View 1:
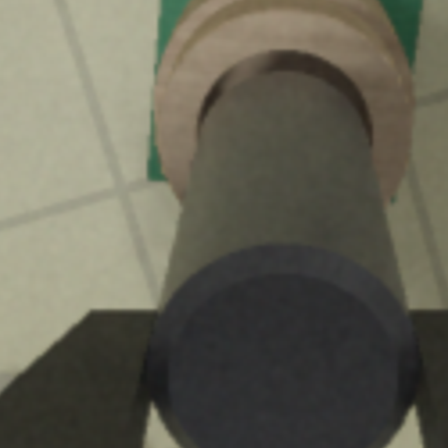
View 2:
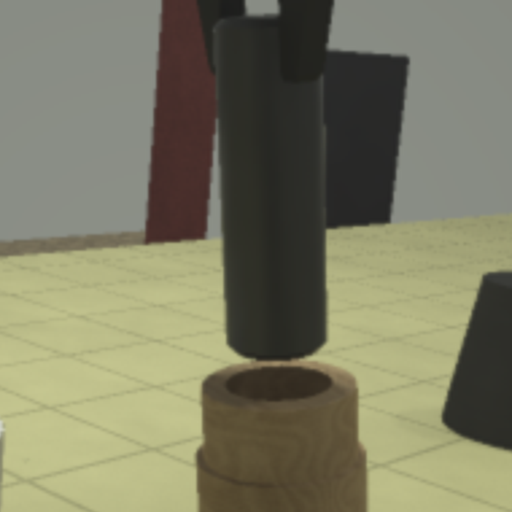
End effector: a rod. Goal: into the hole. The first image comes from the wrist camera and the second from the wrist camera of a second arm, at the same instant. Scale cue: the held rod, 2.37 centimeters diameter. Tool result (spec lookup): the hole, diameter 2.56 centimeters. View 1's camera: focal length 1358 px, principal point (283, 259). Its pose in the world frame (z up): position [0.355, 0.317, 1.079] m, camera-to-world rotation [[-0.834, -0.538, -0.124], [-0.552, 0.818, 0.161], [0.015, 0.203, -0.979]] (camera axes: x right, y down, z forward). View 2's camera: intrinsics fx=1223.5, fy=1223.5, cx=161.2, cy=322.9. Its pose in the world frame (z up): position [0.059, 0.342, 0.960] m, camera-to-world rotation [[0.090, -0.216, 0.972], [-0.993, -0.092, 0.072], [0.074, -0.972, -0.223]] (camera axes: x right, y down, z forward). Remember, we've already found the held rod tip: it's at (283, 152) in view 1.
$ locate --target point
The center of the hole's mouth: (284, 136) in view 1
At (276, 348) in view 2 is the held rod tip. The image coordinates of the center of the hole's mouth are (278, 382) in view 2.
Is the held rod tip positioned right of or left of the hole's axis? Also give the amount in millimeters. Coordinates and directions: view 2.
left, 0.2 mm
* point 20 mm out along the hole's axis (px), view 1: (284, 174)
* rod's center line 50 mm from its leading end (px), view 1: (283, 276)
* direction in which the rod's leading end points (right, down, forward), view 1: [0.00, -0.33, 0.94]
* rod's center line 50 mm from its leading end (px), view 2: (270, 135)
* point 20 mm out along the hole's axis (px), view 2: (276, 301)
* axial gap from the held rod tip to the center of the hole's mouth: 8.4 mm
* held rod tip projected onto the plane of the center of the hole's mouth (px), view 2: (277, 382)
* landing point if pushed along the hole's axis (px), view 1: (283, 137)
